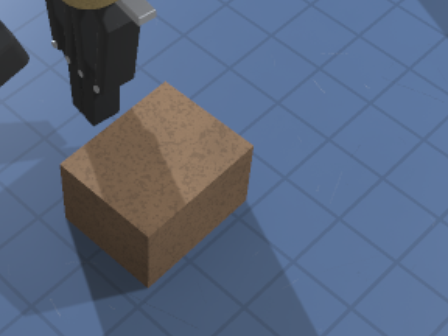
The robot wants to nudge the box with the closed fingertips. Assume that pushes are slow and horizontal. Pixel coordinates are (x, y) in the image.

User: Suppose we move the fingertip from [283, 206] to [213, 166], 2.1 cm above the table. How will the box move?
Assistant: It slides, and turns counterclockwise by about 30° (seen from above).
